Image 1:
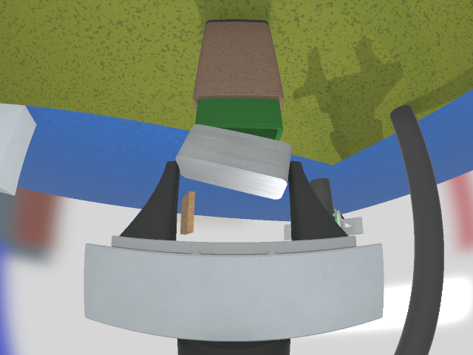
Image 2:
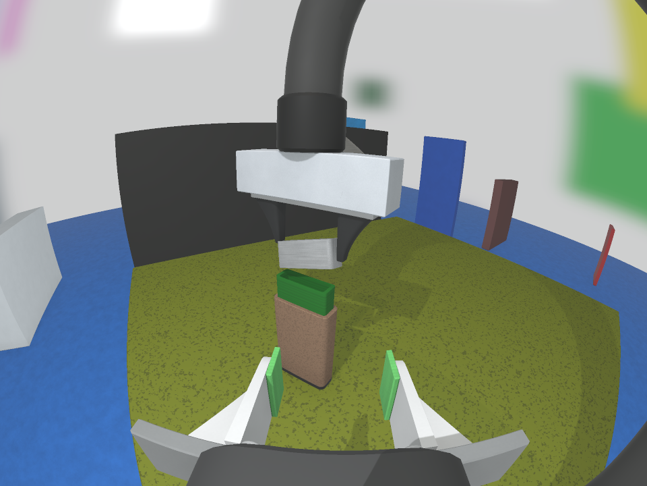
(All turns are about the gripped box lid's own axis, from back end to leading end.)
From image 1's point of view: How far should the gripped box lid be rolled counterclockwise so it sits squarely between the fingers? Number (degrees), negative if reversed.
2
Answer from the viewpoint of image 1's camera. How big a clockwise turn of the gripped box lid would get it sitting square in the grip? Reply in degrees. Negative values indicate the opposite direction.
-2
